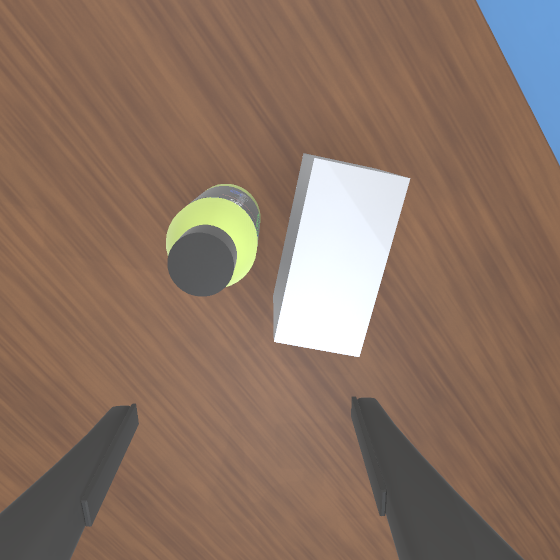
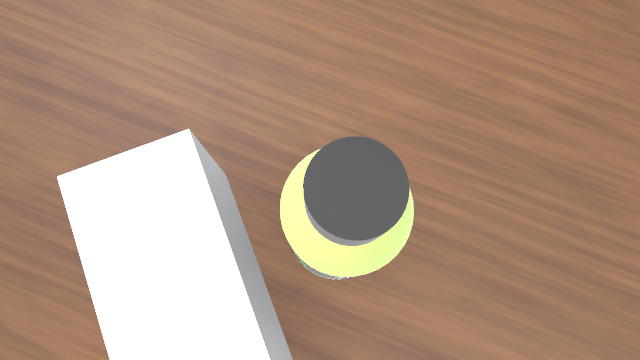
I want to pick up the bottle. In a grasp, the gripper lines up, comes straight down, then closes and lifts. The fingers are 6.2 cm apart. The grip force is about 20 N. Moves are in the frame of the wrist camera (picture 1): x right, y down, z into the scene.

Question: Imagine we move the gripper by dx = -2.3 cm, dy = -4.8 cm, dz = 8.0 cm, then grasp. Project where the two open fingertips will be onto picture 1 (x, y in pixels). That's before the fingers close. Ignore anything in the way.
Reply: (141, 260) and (274, 256)

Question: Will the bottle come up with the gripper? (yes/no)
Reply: yes

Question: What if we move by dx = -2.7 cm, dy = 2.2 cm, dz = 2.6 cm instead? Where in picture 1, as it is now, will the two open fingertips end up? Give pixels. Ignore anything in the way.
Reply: (83, 455) and (261, 448)

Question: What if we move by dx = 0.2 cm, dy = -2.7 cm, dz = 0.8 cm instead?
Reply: (152, 316) and (353, 310)

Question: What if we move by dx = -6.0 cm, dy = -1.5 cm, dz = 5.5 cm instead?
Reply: (33, 337) and (184, 332)

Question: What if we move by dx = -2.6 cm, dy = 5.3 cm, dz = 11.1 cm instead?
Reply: (155, 451) and (270, 448)
